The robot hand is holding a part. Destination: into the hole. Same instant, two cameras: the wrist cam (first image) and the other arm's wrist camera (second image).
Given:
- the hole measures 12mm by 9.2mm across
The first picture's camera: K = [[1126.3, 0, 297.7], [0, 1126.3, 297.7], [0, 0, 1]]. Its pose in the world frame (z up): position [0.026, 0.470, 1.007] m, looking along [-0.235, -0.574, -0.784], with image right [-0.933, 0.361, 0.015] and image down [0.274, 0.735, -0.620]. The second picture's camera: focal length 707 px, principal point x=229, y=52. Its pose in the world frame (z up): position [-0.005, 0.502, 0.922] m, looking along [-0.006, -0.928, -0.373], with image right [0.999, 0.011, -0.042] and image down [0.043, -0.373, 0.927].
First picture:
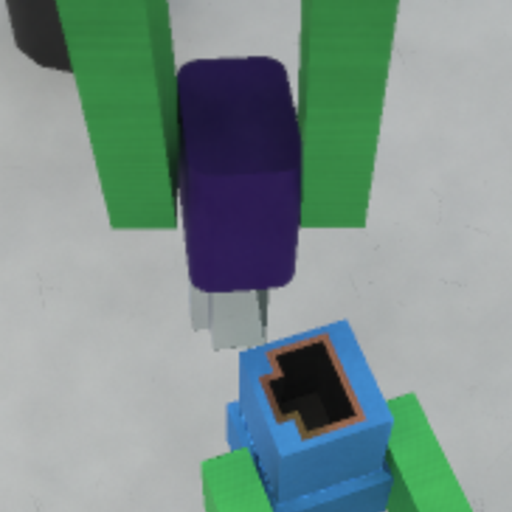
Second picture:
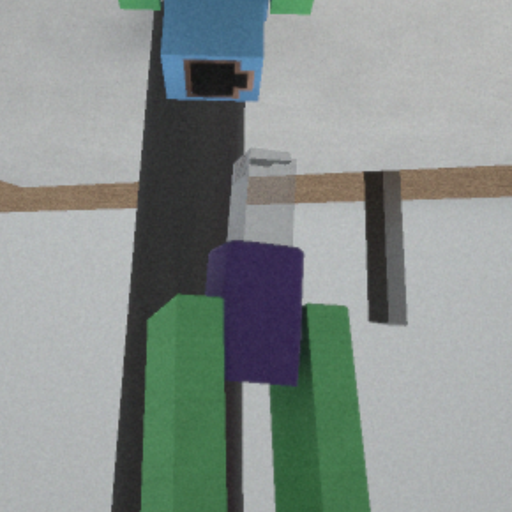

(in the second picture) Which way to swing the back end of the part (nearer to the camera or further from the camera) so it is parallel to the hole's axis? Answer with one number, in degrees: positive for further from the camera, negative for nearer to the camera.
-5

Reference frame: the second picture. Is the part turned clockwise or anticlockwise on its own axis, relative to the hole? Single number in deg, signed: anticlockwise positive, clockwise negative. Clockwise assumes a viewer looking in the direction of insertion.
-13

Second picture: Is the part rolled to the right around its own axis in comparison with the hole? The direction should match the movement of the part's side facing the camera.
Yes

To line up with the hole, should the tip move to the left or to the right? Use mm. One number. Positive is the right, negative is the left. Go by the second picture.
-8.3

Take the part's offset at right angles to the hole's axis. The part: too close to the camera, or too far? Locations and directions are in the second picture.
Too far

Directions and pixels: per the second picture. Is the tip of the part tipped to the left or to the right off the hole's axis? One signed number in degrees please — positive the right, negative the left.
+3

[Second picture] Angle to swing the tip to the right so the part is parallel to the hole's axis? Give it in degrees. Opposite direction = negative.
-3
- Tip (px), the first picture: x=233, y=312
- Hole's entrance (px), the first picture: x=315, y=385
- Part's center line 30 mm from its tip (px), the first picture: x=238, y=140
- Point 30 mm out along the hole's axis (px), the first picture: x=329, y=258
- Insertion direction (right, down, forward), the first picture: [-0.04, 0.53, 0.85]
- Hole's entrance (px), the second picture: x=212, y=79
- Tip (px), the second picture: x=260, y=157
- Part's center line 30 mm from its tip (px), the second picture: x=247, y=351
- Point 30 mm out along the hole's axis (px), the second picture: x=204, y=267
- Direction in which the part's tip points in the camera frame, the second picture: [0.09, -0.92, 0.39]
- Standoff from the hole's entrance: 10.1 mm
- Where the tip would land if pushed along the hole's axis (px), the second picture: x=261, y=102
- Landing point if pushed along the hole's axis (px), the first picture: x=234, y=351

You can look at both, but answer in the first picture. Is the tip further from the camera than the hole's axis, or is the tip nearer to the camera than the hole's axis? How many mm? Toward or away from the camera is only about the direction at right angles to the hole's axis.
Further, 4.6 mm

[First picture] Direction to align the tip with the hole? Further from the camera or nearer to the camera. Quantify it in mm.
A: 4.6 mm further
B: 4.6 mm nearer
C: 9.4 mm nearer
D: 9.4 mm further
B
